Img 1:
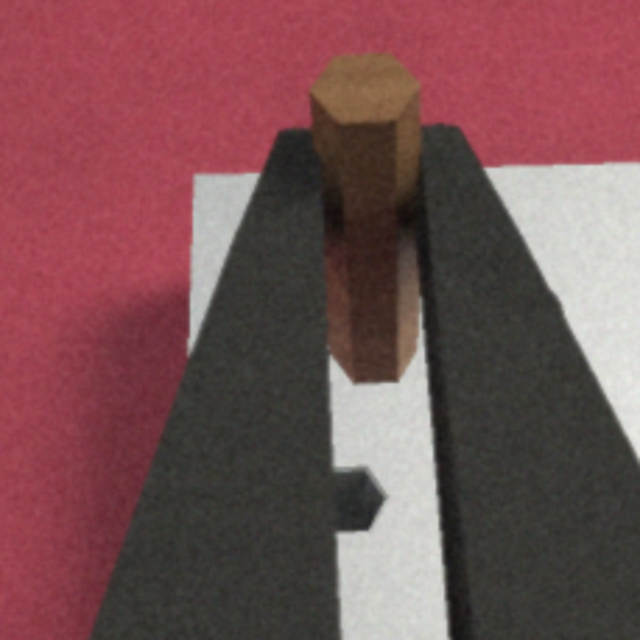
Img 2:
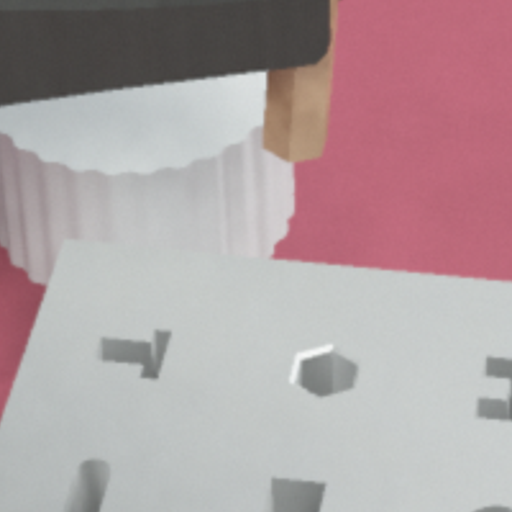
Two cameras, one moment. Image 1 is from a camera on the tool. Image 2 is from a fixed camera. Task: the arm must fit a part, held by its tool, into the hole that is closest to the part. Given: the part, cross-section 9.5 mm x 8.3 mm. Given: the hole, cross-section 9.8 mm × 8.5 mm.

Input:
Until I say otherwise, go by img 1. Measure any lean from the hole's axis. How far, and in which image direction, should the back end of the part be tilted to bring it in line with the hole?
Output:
3° to the right
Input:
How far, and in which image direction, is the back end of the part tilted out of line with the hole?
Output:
3° to the left
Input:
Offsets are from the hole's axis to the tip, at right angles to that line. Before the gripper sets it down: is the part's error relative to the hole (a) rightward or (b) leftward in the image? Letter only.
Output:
a
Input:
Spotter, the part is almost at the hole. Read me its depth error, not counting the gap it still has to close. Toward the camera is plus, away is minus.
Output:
+3 mm
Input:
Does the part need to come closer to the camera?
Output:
No.
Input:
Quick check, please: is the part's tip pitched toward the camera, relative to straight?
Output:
Yes
